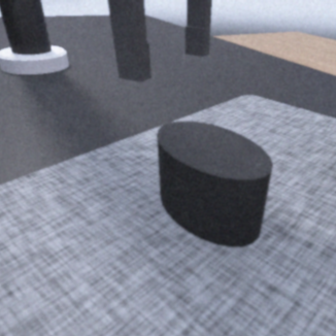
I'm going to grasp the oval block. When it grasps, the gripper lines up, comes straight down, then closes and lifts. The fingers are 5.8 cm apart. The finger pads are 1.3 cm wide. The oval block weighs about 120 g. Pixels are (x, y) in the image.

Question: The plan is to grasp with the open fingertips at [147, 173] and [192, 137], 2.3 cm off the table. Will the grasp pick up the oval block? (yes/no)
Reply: no
